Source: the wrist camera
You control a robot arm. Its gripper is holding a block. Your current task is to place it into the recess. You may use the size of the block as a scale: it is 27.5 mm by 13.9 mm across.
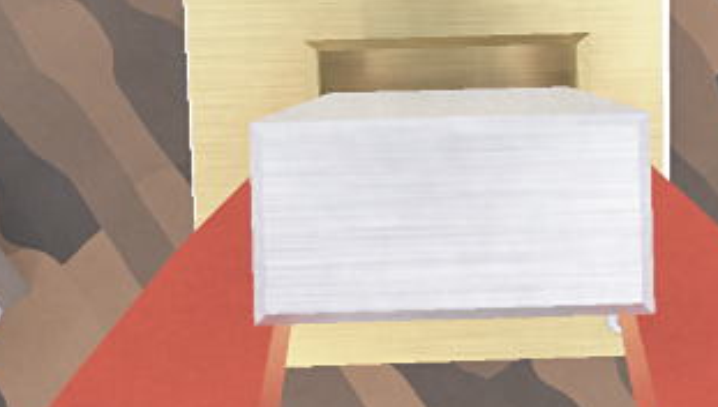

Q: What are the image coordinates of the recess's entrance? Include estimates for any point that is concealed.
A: (449, 125)
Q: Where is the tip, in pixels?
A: (450, 149)
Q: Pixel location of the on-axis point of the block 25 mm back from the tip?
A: (451, 171)
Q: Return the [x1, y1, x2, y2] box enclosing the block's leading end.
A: [338, 95, 561, 204]
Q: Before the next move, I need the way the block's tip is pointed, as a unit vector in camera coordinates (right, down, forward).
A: [-0.02, 0.00, 1.00]
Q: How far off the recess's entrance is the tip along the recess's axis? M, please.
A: Unclear from nearly end-on: about 0.0040 to 0.0200 m. A side view would help.
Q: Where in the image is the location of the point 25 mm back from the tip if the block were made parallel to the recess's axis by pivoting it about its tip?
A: (453, 196)
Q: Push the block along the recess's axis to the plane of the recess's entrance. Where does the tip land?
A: (449, 130)
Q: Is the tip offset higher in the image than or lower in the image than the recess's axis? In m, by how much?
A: 0.0006 m lower
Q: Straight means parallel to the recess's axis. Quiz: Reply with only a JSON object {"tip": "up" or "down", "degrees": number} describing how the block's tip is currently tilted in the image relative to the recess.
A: {"tip": "down", "degrees": 6}
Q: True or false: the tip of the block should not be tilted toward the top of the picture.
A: False
